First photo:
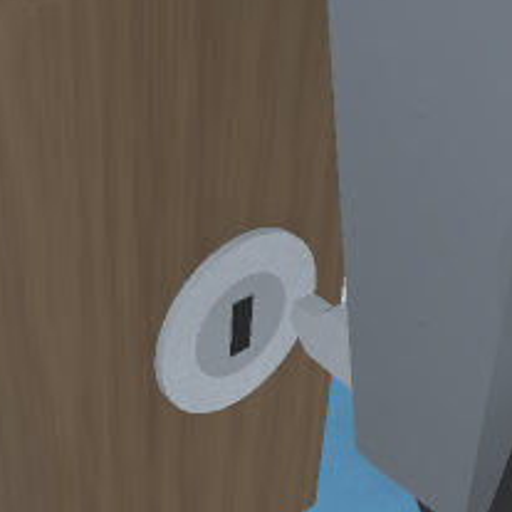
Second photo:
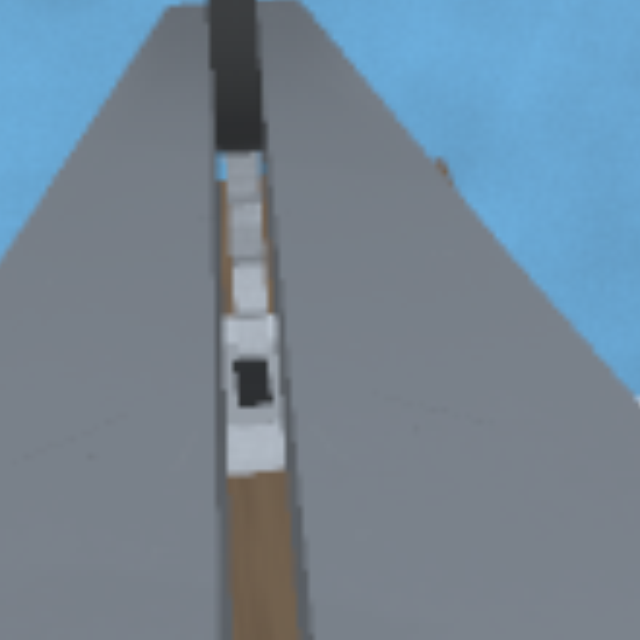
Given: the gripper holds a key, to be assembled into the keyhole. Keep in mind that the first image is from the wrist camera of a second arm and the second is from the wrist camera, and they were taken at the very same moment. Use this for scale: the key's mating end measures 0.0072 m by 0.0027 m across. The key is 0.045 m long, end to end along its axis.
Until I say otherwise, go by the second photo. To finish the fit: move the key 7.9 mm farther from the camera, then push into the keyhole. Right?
No. Swing the key's tail end 4 degrees closer to the camera, pivoting on its tip. Twist it 3 degrees counterclockwise, as seen from its tail end. Then make that move, and guide it straight in.

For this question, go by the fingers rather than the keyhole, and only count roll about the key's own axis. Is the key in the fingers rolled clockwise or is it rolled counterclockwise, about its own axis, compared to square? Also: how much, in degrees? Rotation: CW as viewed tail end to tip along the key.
0 degrees

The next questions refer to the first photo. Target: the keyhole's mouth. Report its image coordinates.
[241, 326]

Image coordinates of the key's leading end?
[301, 305]

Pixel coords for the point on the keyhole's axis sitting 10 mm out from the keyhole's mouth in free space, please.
[304, 372]

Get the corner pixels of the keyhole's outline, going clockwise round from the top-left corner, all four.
[232, 304], [253, 293], [249, 346], [229, 357]

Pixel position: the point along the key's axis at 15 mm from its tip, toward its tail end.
[408, 389]

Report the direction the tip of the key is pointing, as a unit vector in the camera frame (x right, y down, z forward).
[-0.64, -0.61, 0.47]

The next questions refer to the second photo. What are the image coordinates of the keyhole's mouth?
[252, 381]

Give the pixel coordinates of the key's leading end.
[253, 345]

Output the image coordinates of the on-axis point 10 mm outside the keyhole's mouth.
[247, 279]

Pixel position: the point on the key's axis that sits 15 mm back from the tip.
[242, 173]

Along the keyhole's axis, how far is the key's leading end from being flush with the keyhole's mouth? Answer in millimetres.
8.4 mm

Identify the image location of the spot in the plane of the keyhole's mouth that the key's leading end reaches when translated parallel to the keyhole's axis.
[258, 435]

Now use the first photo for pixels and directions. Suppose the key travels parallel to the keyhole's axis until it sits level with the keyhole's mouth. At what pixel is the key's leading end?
[246, 266]
